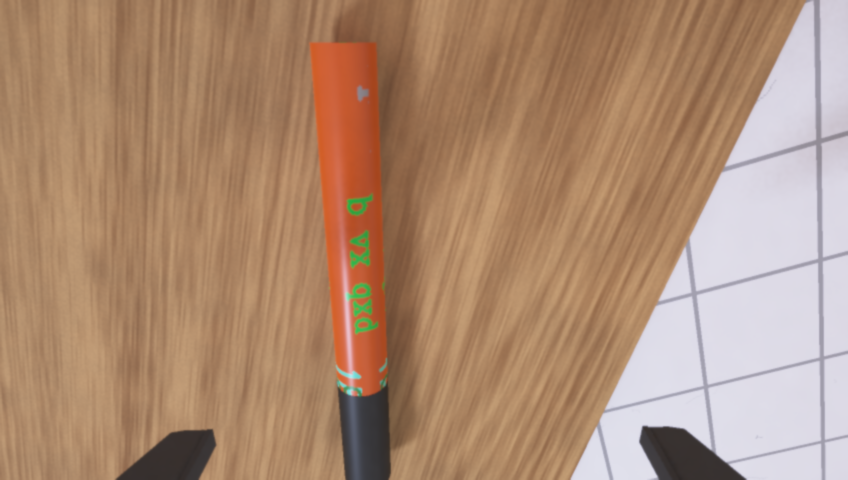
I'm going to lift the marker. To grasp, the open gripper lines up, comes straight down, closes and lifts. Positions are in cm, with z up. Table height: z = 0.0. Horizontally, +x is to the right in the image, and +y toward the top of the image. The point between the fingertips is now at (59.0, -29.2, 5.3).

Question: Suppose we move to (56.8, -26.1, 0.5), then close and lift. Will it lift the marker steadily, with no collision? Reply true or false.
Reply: true

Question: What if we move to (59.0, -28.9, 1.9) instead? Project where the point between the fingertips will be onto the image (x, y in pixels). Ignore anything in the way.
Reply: (426, 336)

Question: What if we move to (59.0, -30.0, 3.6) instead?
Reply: (426, 409)
